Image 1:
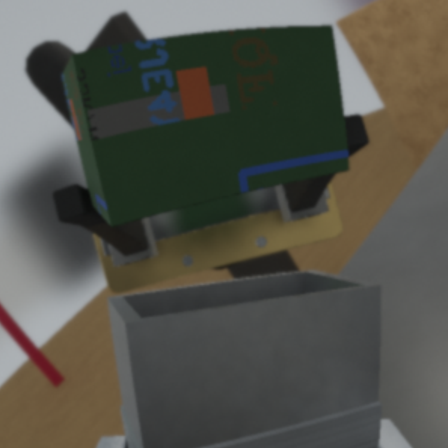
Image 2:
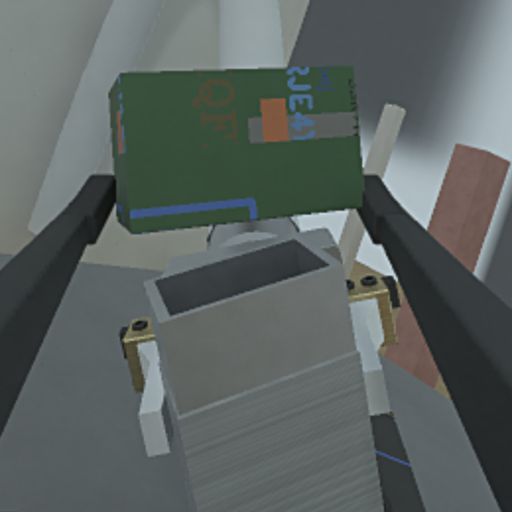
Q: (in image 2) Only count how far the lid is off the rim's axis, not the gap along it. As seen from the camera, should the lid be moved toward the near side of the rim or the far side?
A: far
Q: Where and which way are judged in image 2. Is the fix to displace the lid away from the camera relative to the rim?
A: Yes
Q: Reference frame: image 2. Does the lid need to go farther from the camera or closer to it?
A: Farther from the camera, by 15.5 mm.
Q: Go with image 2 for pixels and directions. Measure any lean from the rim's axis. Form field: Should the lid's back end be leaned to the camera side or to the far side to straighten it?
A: The back end should be leaned 13° to the camera side.
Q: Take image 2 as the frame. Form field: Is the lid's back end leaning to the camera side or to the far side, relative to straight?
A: The back end leans 13° to the far side.
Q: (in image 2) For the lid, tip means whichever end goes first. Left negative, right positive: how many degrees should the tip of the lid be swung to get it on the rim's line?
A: 6°
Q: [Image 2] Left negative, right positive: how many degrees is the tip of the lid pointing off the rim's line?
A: -6°
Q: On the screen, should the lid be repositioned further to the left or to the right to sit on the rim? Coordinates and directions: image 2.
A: It should be repositioned further to the left.
